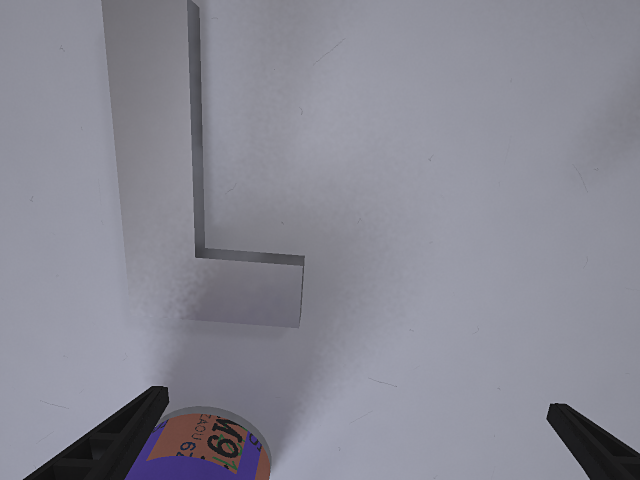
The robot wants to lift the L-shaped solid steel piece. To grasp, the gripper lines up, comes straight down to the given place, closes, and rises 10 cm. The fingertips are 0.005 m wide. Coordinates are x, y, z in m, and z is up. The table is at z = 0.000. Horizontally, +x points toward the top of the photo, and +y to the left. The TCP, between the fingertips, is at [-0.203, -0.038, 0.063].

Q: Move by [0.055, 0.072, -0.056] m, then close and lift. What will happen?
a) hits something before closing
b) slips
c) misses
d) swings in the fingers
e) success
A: e
